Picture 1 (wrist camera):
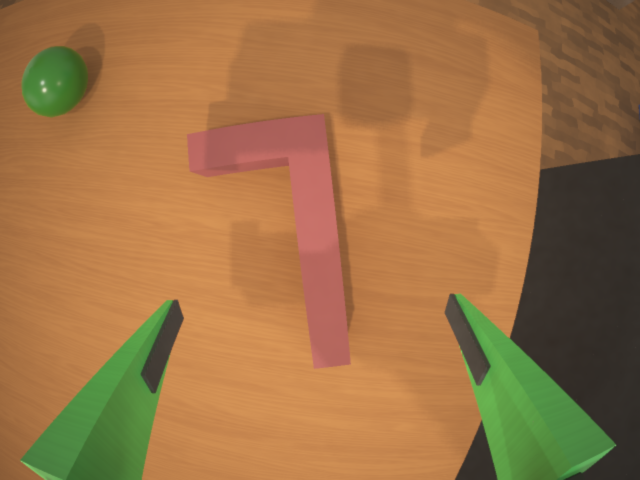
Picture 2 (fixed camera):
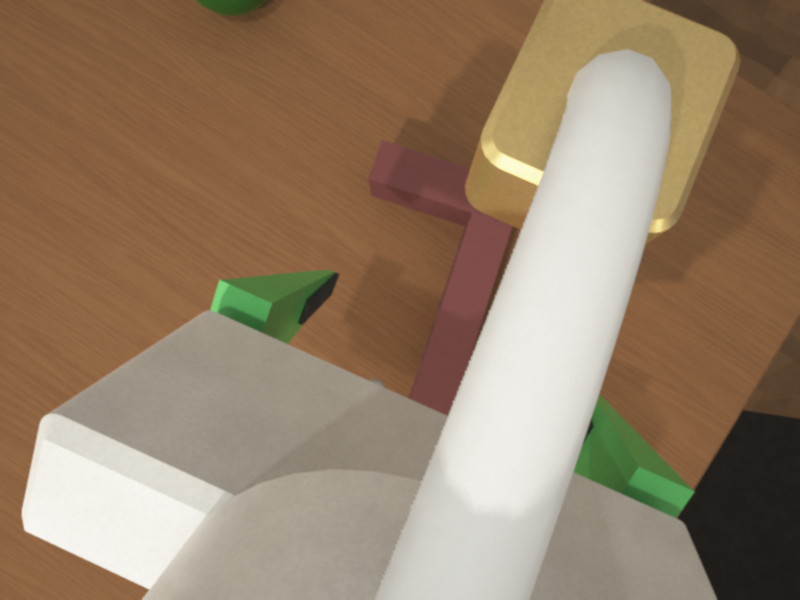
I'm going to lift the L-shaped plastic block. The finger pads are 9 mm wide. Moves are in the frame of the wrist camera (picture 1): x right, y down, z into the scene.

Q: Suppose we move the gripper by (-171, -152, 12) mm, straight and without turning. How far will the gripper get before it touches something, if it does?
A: All the way

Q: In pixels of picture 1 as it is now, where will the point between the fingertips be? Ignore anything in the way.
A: (41, 32)
